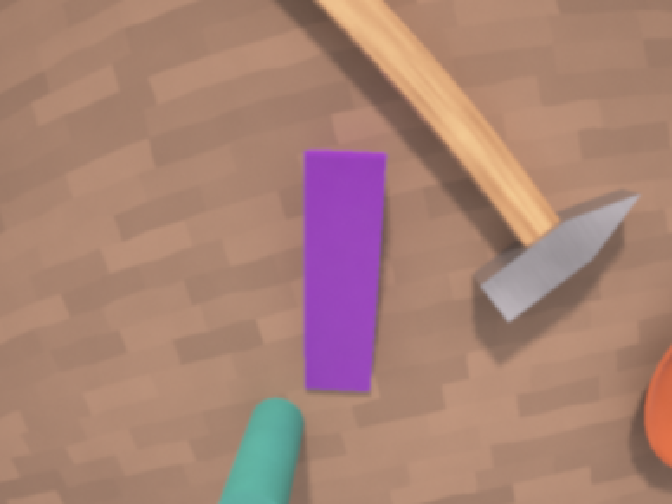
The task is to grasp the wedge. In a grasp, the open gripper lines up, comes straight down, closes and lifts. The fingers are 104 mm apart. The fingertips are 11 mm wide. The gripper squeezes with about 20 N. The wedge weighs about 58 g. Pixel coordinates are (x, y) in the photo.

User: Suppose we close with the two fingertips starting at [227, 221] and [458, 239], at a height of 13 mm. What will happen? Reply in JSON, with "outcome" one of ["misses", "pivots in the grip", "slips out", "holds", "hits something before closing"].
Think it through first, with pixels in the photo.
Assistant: Way in: clear.
The fingers overlap it by 10 mm from their tips.
Width at the pads: 32 mm
Once gripped, the pads press on it head-on.
Weight: about 58 g
Center of mass: [342, 246], 9 mm horizontally from the middle of where it's gripped
The pads can hold that.
Answer: {"outcome": "holds"}
